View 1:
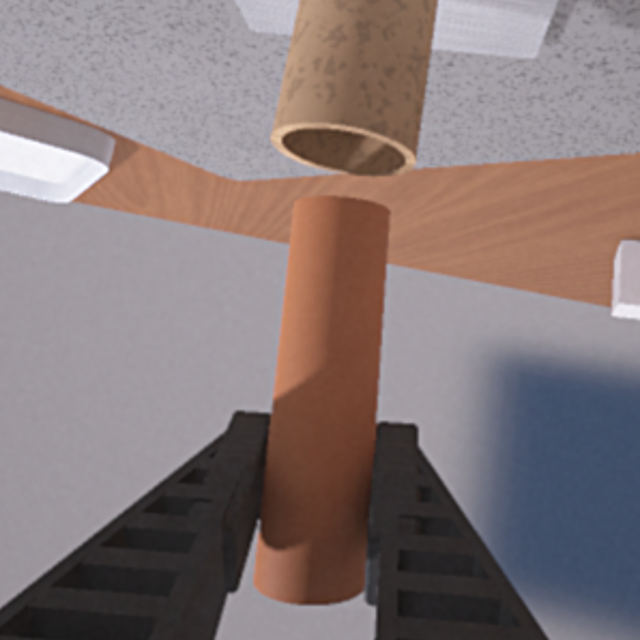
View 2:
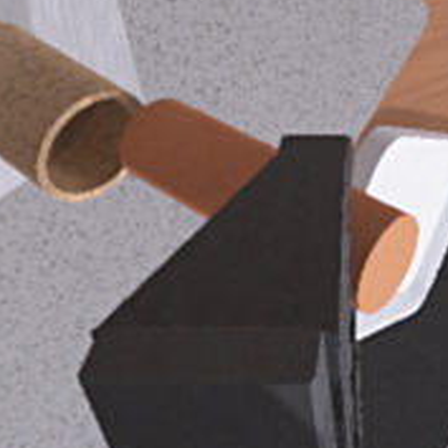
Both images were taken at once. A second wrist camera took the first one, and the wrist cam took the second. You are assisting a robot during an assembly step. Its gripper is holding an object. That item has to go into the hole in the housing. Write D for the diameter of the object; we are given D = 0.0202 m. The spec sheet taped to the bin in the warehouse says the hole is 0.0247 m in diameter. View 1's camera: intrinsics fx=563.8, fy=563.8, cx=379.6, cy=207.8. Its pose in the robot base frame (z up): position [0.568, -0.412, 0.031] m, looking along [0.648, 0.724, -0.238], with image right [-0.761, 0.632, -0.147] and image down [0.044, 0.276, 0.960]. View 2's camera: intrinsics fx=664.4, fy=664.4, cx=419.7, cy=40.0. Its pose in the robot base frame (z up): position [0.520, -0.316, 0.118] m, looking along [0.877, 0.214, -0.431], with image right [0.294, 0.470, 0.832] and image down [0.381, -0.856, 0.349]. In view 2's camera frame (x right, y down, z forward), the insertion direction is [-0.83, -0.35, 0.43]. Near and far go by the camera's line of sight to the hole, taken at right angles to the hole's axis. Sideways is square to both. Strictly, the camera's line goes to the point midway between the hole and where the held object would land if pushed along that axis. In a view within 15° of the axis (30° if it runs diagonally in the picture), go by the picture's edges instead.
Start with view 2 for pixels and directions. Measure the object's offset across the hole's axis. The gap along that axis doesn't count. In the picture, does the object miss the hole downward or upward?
It misses upward in the picture.
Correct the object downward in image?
Yes
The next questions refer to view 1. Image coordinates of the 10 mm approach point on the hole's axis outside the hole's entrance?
(335, 201)
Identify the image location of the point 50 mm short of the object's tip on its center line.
(320, 465)
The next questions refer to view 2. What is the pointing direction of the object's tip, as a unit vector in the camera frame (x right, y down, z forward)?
[-0.83, -0.28, 0.47]
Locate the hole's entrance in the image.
(97, 146)
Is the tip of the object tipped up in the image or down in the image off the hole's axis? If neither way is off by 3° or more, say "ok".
ok
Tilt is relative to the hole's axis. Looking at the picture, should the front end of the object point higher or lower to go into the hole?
higher
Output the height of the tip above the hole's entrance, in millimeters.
9 mm
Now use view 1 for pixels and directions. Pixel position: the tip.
(342, 208)
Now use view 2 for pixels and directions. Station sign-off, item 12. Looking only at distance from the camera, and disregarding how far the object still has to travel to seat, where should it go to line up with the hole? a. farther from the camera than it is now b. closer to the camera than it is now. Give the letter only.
b
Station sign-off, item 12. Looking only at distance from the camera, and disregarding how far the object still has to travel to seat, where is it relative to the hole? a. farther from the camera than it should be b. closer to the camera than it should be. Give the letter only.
a
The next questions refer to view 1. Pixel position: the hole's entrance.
(343, 152)
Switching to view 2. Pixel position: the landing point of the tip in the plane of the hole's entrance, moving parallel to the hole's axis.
(133, 122)
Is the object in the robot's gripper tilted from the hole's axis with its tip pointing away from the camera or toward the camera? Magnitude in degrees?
Away, 3.9°
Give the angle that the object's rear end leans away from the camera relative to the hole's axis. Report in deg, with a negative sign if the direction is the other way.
-3.9
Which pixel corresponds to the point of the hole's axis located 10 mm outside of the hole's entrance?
(124, 164)
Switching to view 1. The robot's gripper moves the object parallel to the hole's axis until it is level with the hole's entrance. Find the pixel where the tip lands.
(349, 169)
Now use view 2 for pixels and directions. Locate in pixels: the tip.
(157, 137)
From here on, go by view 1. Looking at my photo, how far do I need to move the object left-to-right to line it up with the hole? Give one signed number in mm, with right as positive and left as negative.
-2 mm
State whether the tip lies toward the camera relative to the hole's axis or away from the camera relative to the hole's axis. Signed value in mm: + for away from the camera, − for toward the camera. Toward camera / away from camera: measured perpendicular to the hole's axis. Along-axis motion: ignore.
+10
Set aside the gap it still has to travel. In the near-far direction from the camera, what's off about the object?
It's too far from the camera.
